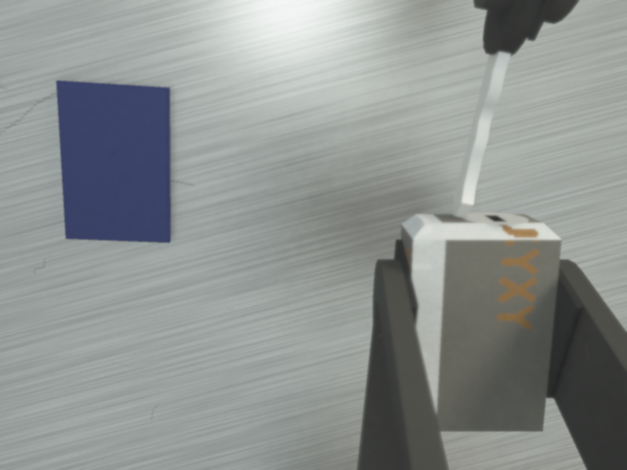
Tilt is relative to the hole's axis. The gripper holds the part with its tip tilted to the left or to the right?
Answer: The tip is tilted to the left.
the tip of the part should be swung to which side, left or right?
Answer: right
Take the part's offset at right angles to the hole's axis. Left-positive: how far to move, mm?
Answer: -7 mm
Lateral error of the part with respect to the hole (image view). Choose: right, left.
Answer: Left
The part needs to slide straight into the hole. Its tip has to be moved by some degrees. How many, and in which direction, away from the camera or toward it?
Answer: 3 degrees, away from the camera.
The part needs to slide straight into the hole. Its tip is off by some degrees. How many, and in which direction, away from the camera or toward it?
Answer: 3 degrees, toward the camera.
